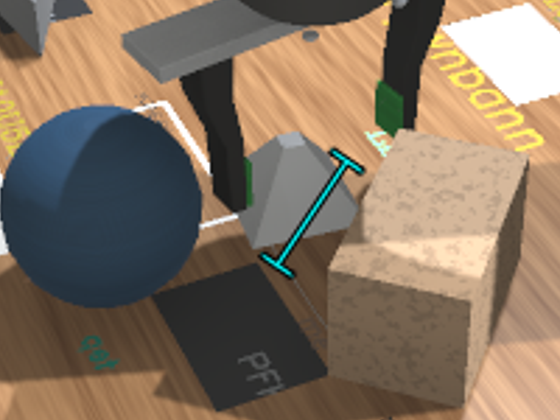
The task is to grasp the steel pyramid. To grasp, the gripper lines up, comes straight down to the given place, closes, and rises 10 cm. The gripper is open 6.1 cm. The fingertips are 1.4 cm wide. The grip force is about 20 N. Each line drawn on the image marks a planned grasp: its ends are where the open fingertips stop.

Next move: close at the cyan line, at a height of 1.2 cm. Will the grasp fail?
Yes
